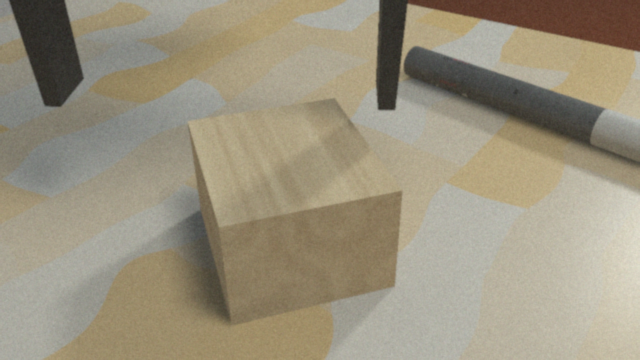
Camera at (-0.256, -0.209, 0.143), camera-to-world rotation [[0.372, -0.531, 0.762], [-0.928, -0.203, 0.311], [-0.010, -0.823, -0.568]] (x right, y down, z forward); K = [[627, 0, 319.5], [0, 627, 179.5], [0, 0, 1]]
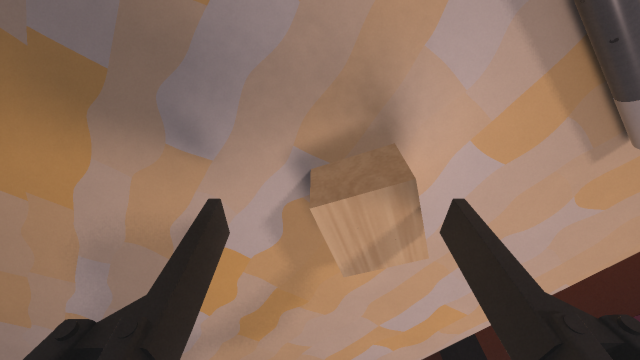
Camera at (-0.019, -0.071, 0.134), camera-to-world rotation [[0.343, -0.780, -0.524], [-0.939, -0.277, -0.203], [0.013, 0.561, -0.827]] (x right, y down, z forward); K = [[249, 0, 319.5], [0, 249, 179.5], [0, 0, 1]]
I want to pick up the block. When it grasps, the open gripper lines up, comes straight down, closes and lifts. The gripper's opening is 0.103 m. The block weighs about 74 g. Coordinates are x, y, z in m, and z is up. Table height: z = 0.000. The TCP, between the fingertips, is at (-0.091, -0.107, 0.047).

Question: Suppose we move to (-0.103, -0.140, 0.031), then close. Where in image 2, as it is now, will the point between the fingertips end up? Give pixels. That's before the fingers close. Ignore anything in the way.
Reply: (379, 226)

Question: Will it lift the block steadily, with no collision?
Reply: Yes.

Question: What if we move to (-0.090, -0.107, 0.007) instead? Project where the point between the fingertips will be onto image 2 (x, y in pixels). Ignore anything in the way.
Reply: (332, 168)

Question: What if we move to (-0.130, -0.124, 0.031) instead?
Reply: (336, 250)
